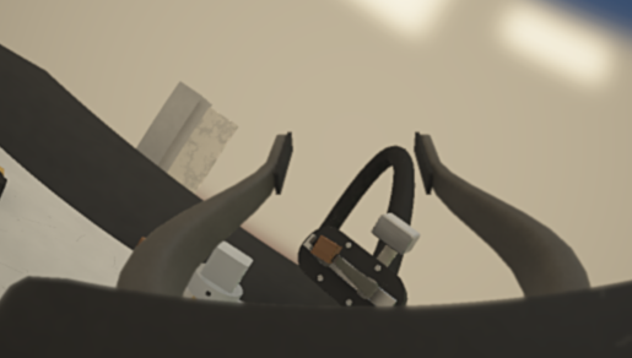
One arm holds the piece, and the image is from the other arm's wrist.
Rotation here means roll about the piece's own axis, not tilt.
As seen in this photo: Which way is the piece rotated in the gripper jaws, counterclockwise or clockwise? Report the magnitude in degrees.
counterclockwise, 7 degrees
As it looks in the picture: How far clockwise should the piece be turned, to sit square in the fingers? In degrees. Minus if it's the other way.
7
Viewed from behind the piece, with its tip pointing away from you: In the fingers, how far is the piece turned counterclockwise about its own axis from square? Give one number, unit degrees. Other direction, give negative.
-7
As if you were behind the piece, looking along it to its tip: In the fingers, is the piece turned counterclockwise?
no
